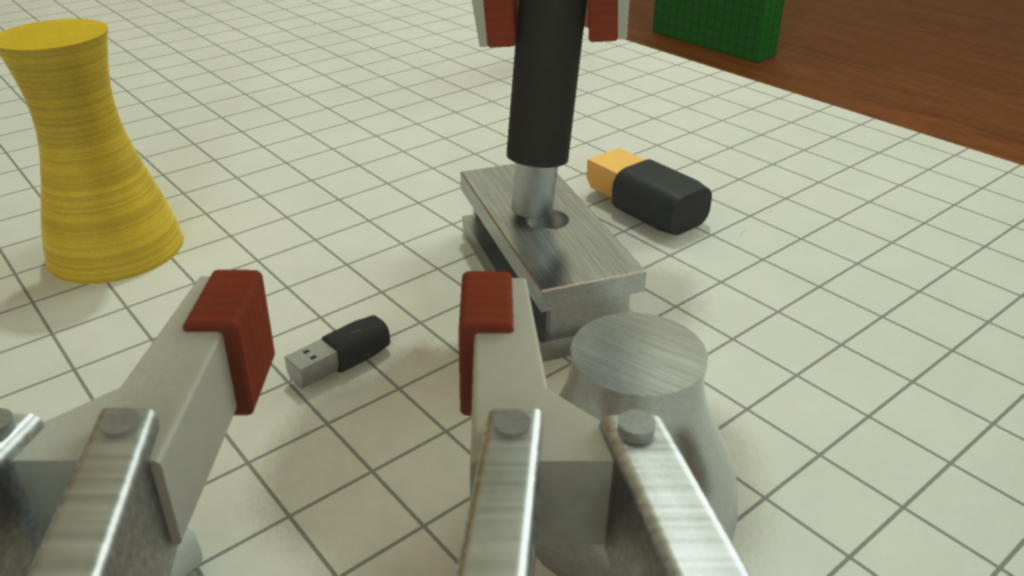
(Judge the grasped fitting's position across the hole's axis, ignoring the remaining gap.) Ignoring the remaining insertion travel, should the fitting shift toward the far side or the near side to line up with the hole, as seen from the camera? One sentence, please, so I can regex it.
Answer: It should shift toward the near side.
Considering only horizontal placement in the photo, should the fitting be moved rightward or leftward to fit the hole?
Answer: It should be moved rightward.
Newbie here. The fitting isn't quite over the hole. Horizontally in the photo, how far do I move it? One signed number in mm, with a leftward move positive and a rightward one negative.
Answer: -5 mm
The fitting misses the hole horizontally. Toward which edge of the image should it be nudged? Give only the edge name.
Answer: right
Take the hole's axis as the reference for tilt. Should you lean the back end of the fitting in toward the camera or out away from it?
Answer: toward
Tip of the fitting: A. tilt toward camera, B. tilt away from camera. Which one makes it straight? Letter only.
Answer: B
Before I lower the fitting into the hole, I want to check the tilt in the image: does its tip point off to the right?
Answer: No
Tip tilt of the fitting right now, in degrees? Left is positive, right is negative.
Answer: +5°
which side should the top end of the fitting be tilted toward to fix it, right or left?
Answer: left
